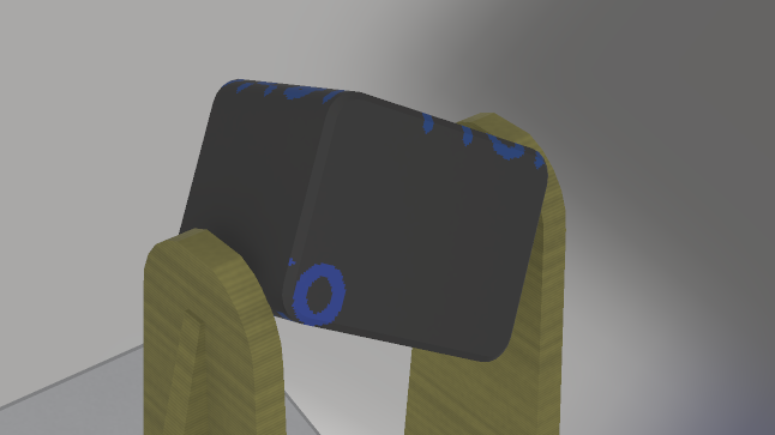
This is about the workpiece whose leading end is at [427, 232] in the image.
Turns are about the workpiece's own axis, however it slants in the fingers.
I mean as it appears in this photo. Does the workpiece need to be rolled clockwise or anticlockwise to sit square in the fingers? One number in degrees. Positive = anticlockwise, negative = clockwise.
+32
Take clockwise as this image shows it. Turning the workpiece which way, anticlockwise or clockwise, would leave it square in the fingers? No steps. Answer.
anticlockwise
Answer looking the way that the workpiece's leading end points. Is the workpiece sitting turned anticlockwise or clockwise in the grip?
anticlockwise
